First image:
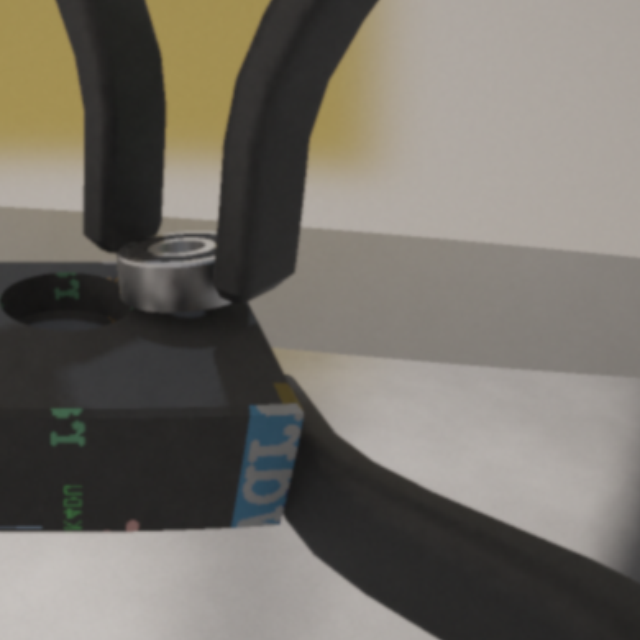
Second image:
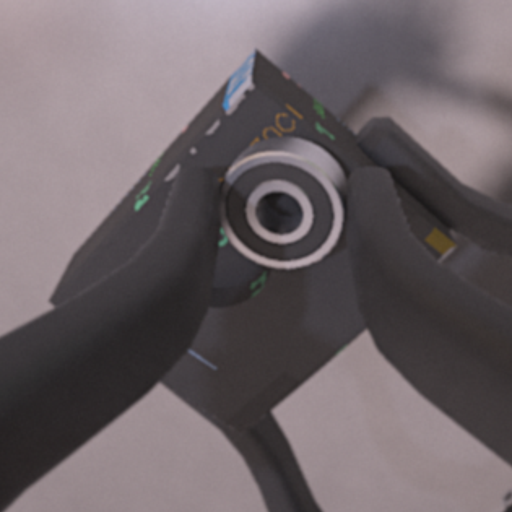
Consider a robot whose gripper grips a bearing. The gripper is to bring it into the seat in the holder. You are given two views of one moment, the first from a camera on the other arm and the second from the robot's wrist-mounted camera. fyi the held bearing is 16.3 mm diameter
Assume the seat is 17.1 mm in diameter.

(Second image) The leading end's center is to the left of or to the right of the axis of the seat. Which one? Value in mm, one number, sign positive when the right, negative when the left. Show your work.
Leading end at (287, 194), seat at (212, 257)
Gap along the axis ≈ 1.6 mm
Pushed straight in, it lands at (287, 189)
Its miss has a component of 68.4 px to the right
Scale that way ≈ 7.33 px/mm
Offset = 68.4 / 7.33 = 9.3 mm
Final answer: 9.3

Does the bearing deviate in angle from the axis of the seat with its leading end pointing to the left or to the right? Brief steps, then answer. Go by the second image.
Leading end at (287, 194)
10 mm back along its center line: (272, 228)
If it were straight, that would be at (287, 229)
The difference has a component of 15.2 px to the left
At about 8.4 px/mm, that's 15.2 / 8.4 = 1.8 mm
Its rear end leans asin(1.8 / 10) = 10° that way, so its leading end points to the right
Final answer: Right

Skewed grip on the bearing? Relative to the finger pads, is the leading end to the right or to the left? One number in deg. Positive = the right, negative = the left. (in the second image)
10

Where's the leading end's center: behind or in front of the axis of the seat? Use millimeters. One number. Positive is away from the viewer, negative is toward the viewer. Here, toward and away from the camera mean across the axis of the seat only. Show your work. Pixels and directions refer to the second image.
The second image: leading end at (287, 194), seat at (212, 257)
The first image: leading end at (184, 290), seat at (66, 299)
Let g be the gap along the axis, d the offset away from the second image's camera, and s the offset to the right in the second image
s ≈ 9.3 mm
In the second image it looks -9.9 mm out along the axis: 0.5 g + 0.86 d - 0.08 s = -9.9
In the first image it looks 1.1 mm out along the axis: 0.9 g - 0.25 d - 0.35 s = 1.1
Solving: g = 1.6 mm, d = -11.6 mm
Final answer: -11.6

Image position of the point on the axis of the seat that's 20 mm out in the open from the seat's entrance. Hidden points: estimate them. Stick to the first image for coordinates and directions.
(66, 144)

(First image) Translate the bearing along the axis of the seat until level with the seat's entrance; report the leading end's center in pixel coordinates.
(184, 302)
